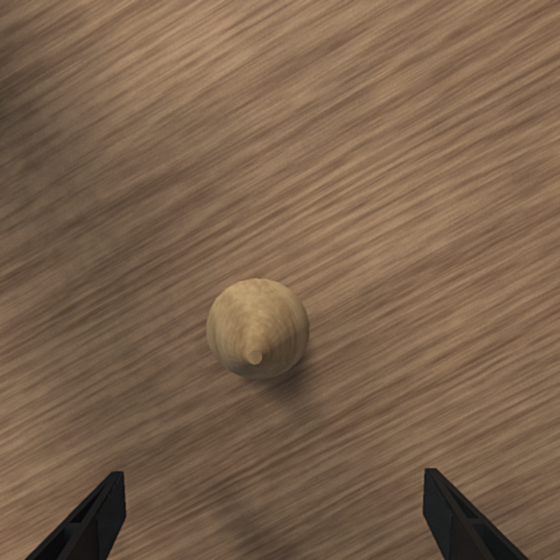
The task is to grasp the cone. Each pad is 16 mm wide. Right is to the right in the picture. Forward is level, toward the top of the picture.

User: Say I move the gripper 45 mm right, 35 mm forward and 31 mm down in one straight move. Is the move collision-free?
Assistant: No.
